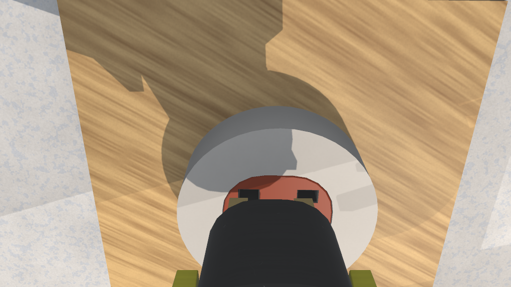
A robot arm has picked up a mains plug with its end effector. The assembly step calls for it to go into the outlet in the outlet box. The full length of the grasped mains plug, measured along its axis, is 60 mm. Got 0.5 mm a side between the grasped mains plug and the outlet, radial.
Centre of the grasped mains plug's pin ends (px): [270, 227]
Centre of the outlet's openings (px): [277, 216]
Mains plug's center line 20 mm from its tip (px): [271, 259]
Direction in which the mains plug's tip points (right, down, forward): [0.01, -0.31, 0.95]
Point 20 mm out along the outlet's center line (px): [279, 251]
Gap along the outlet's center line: 12.8 mm
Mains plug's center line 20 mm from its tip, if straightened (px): [272, 267]
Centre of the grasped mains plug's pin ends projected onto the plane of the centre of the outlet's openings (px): [269, 206]
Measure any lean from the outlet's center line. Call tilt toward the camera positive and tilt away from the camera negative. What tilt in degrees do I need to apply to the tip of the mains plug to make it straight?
+8°
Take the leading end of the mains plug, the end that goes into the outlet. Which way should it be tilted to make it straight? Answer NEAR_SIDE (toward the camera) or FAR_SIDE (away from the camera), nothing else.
NEAR_SIDE
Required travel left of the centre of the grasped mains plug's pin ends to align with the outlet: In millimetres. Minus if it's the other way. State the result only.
-2.8
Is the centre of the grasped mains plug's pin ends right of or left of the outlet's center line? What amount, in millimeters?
2.8 mm left
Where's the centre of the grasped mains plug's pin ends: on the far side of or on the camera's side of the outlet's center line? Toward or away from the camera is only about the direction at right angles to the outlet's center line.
Camera's side
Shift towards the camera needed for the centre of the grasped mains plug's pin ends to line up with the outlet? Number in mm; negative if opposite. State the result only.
-5.2
